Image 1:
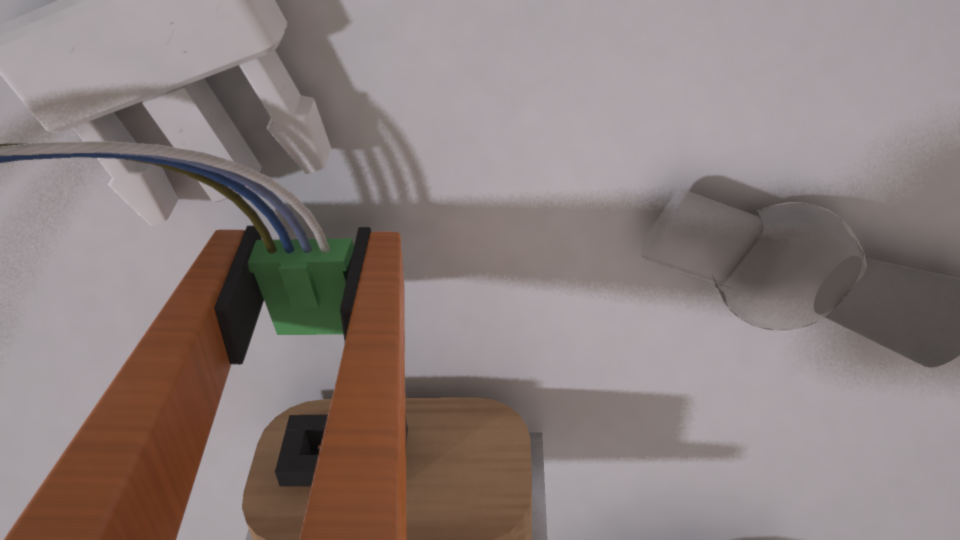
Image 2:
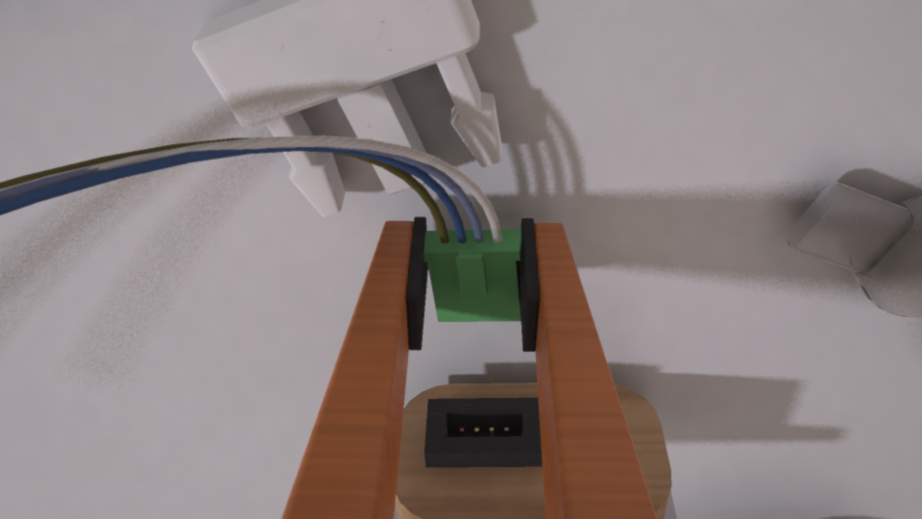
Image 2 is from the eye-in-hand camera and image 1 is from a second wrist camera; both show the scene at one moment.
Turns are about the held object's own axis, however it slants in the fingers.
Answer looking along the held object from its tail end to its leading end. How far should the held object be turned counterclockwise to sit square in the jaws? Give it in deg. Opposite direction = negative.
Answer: +5
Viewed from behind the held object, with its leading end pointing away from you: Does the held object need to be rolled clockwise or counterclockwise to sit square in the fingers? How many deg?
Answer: Counterclockwise, 5°
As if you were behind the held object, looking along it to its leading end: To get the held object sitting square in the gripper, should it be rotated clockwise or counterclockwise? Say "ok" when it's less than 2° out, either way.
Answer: Counterclockwise
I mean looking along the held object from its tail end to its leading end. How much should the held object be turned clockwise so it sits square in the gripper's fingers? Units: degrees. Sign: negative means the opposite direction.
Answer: -5
